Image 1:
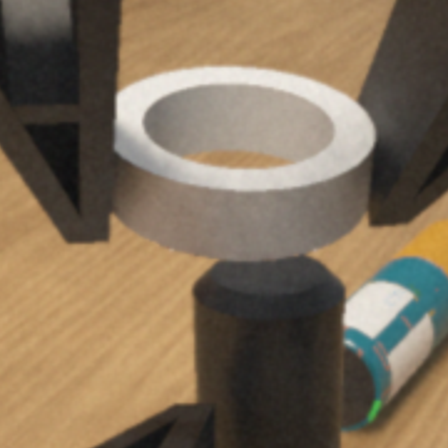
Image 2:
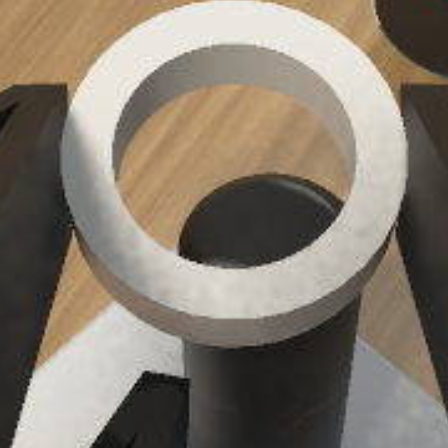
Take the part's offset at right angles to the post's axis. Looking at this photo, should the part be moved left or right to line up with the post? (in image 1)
It should be moved right.
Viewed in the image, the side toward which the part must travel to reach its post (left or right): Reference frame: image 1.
Right
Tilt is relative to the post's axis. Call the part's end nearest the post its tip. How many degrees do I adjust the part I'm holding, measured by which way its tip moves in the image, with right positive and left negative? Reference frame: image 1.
2°
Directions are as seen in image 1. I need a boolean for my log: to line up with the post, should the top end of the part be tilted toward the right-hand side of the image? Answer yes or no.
no
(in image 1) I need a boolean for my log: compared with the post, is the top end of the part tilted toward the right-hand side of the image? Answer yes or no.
yes
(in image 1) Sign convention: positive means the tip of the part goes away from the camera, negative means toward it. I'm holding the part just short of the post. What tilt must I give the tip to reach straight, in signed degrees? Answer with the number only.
-10
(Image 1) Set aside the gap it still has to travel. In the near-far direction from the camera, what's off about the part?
It's too near the camera.
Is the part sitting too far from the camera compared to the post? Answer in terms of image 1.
No
